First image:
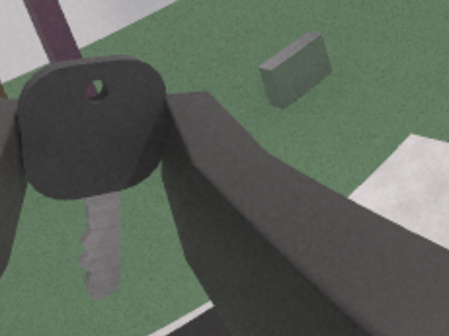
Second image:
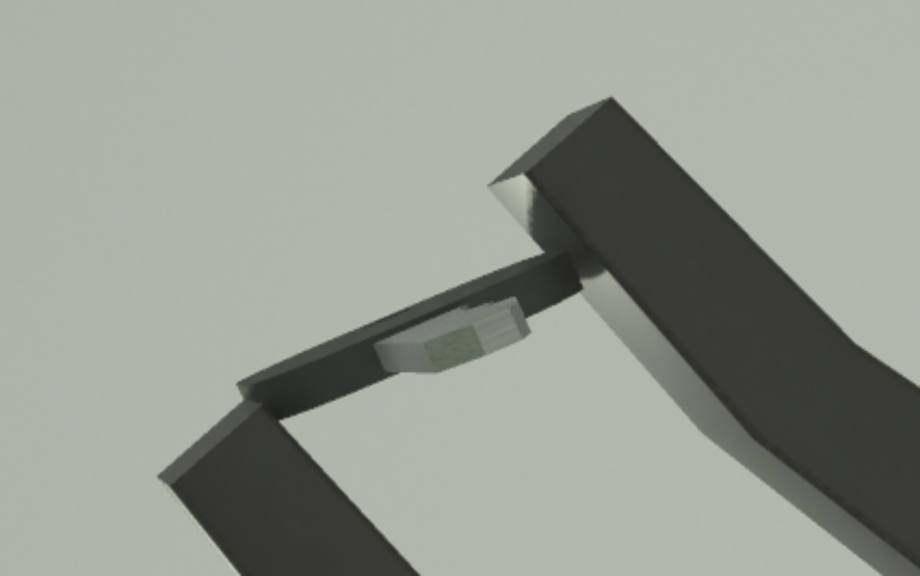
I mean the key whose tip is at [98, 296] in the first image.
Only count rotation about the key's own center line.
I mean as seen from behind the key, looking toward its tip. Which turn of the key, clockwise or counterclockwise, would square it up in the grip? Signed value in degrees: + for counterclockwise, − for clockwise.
-18
